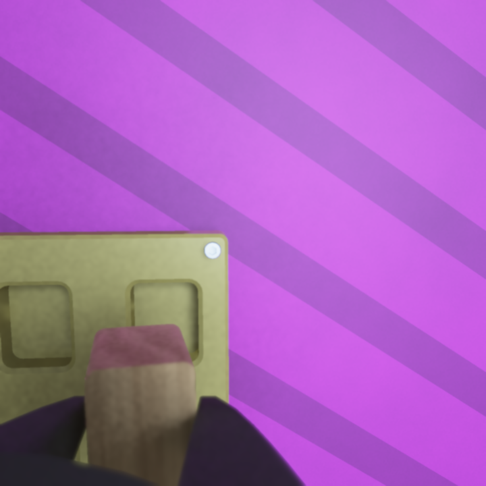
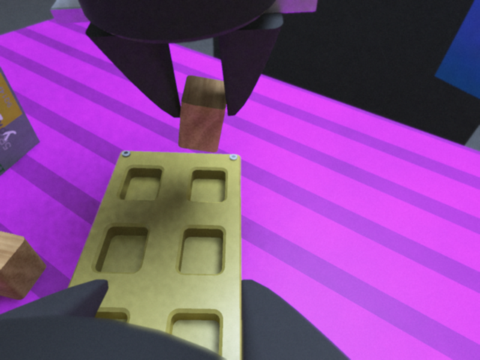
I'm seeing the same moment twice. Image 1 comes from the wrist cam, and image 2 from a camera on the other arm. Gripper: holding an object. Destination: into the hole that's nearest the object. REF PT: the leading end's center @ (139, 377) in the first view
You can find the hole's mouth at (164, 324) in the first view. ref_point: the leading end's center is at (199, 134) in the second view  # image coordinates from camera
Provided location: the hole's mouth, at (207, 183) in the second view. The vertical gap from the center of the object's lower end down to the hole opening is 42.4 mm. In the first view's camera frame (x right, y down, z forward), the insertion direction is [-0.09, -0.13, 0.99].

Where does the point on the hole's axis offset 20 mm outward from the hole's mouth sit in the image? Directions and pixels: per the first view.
(160, 343)
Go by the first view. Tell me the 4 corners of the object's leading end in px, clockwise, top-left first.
(93, 328), (180, 322), (182, 422), (98, 431)
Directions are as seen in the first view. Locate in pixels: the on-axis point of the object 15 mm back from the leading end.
(141, 402)
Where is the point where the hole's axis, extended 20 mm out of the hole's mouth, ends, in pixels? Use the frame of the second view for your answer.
(207, 161)
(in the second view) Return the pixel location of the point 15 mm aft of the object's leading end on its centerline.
(202, 113)
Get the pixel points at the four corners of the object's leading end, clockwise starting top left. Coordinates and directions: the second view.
(183, 117), (219, 123), (217, 153), (177, 147)
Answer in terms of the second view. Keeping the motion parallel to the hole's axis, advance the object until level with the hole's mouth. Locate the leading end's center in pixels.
(202, 185)
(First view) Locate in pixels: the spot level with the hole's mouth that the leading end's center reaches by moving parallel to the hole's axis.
(155, 328)
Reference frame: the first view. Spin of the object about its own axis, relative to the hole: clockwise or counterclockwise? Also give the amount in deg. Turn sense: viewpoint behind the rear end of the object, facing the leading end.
0°
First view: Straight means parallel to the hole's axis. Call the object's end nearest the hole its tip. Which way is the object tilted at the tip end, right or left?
Left
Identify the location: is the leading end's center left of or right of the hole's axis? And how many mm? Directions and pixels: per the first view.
left, 2.9 mm
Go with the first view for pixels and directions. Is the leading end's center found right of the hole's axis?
no
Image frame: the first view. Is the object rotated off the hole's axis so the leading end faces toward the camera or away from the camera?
away
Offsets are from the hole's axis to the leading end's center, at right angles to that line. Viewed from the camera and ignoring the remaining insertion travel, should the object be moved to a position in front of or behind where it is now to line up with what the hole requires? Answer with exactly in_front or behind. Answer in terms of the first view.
in_front
